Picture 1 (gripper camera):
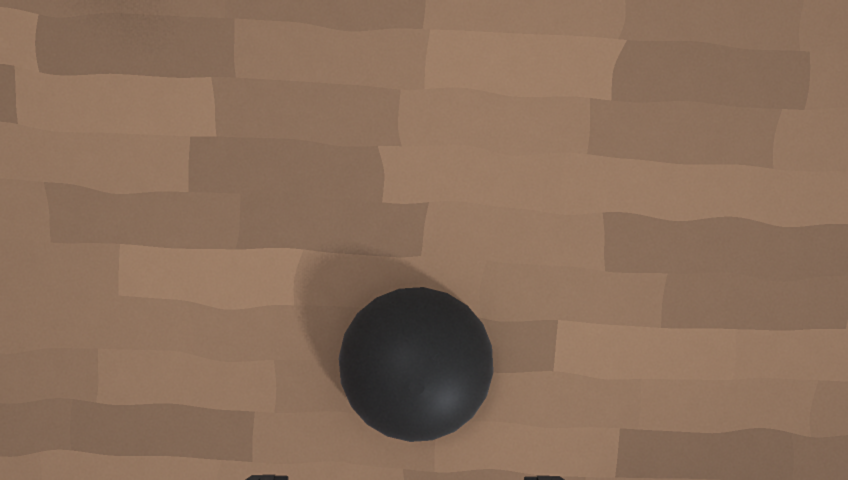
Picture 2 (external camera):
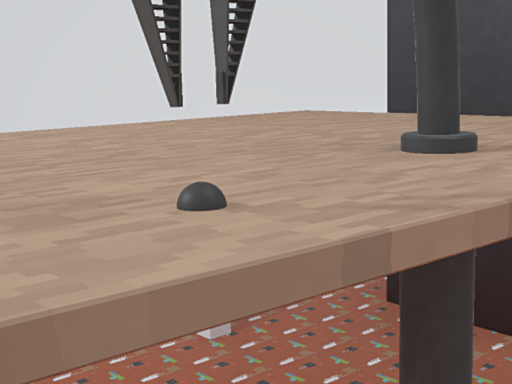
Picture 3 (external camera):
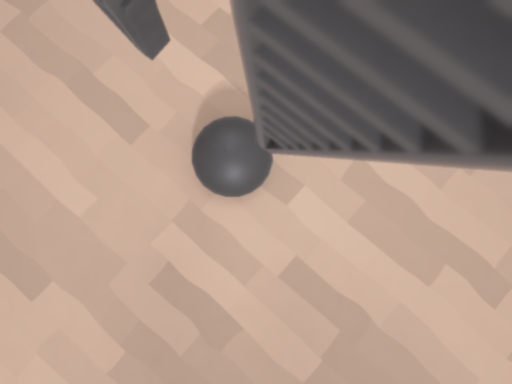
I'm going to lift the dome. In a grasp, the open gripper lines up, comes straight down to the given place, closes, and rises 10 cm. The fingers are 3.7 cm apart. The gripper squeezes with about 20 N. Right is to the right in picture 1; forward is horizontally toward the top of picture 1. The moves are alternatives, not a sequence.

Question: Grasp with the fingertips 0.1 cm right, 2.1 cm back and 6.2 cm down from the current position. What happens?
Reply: The fingers miss it, and close on air.

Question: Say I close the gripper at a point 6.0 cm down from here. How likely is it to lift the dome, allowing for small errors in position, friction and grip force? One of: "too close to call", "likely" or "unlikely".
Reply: unlikely

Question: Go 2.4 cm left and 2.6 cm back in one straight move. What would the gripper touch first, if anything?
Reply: Nothing
